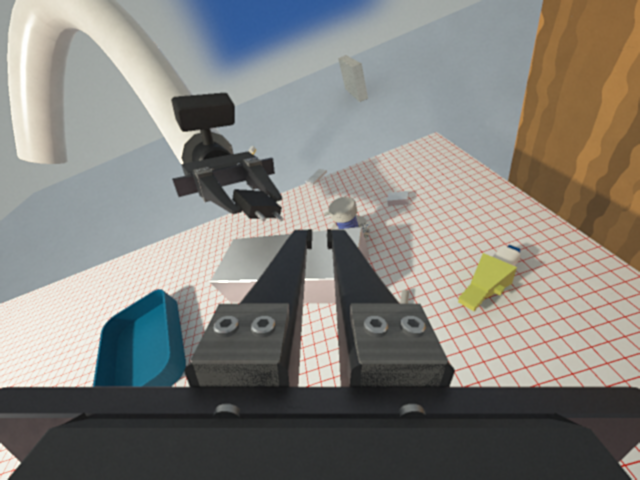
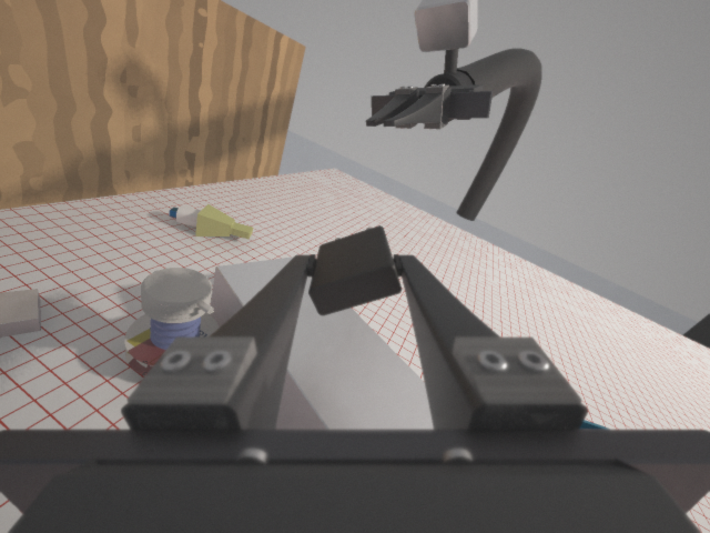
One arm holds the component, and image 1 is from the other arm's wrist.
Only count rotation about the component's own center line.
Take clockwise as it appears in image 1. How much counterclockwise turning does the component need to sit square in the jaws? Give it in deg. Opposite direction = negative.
19.0
